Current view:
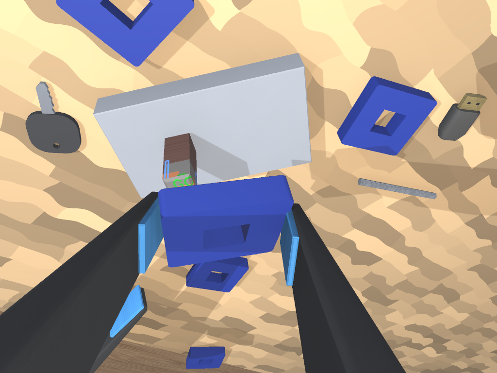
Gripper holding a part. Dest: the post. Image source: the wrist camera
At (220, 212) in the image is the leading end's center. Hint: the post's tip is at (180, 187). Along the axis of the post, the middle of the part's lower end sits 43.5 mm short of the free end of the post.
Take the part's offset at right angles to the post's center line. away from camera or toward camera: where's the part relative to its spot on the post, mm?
toward camera, 29.8 mm
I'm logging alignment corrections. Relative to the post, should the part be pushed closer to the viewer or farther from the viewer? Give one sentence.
It should be pushed farther from the viewer.
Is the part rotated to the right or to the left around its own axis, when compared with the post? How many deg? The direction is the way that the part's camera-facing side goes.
15° right
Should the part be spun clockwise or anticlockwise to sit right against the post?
anticlockwise
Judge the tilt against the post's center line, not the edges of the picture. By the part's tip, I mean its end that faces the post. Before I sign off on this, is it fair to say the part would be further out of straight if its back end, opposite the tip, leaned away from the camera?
Yes
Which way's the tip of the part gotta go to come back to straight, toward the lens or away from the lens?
Away
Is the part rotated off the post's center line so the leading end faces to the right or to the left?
left
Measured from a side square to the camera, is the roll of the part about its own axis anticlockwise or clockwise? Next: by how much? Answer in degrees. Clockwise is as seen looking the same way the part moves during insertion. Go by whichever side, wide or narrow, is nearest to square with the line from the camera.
9° clockwise
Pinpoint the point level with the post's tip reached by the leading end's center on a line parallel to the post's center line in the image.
(214, 140)
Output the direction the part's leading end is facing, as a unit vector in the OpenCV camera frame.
[-0.21, -0.84, 0.51]
